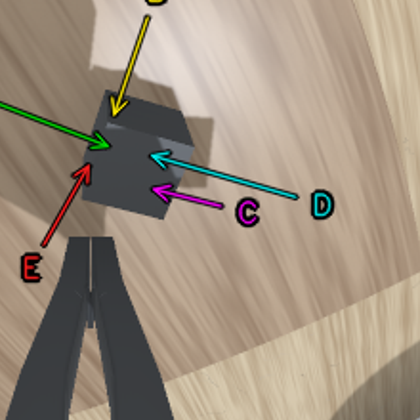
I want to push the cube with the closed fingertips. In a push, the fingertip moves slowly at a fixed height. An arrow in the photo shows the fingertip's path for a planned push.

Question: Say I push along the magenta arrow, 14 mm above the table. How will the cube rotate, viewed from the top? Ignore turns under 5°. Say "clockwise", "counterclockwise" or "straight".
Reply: clockwise
